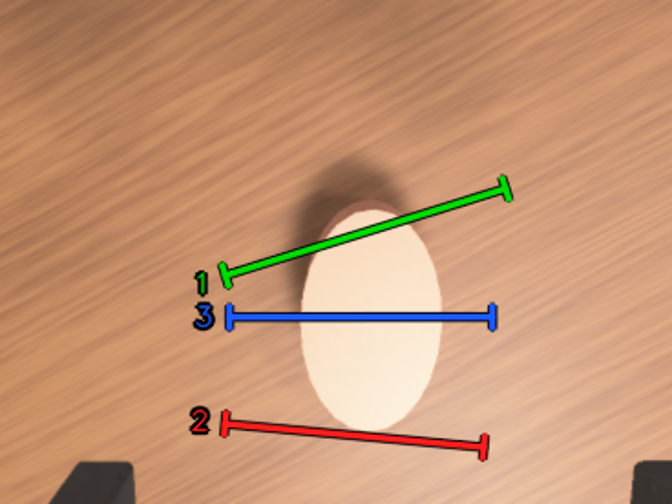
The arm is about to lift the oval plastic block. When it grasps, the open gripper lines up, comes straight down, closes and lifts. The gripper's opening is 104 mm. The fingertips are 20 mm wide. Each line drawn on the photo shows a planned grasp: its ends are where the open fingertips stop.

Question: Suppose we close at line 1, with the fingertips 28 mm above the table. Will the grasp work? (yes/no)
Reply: no
